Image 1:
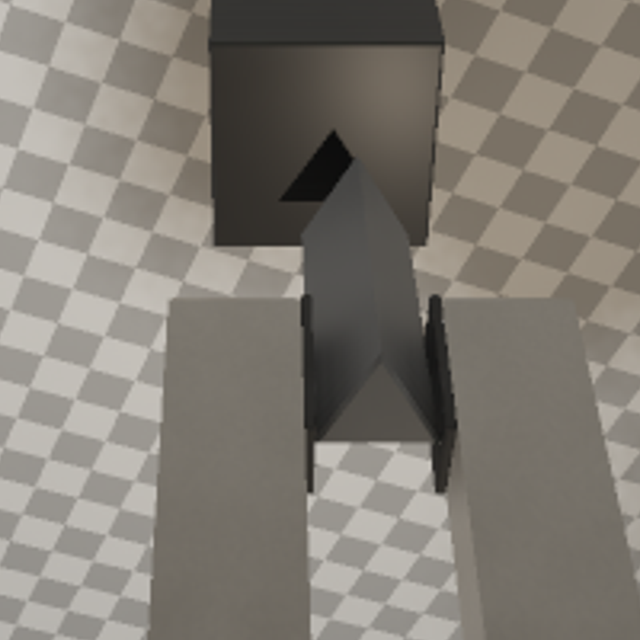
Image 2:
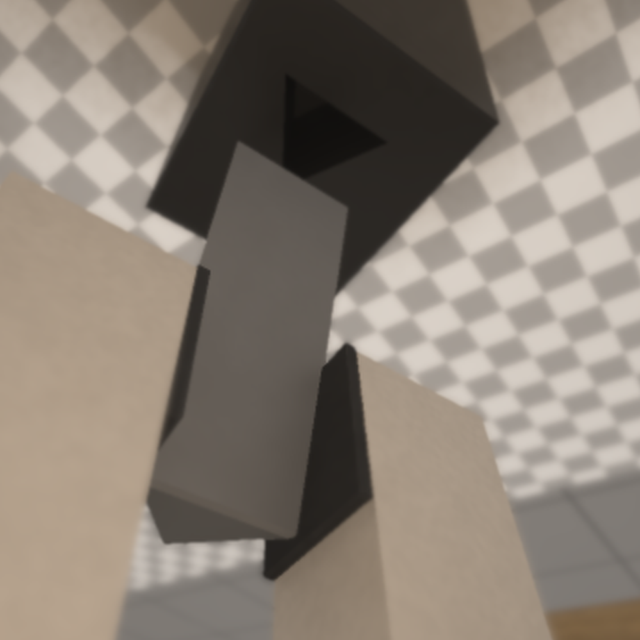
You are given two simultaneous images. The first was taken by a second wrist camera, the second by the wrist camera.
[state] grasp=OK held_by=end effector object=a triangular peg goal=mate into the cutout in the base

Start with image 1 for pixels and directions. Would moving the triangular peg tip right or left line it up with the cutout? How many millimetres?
2.5 mm left

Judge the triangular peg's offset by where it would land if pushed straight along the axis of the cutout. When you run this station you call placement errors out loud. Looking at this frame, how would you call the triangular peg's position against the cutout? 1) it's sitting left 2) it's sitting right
2

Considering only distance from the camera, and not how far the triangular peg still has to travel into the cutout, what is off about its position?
It is too close to the camera

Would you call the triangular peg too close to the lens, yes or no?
Yes

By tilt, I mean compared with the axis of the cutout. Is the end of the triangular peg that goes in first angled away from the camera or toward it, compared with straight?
away

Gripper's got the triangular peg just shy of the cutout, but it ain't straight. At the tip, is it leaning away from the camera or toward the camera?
Away
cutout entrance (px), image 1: (331, 177)
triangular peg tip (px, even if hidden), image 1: (355, 206)
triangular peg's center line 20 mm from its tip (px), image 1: (367, 317)
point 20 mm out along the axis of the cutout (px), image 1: (340, 294)
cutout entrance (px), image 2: (318, 138)
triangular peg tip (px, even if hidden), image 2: (276, 197)
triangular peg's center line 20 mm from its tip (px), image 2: (238, 357)
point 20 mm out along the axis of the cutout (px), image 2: (304, 255)
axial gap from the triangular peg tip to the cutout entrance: 9.1 mm
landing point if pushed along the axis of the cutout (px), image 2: (285, 149)
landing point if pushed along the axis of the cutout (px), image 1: (350, 157)

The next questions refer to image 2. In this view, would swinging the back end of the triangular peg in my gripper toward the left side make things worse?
Yes
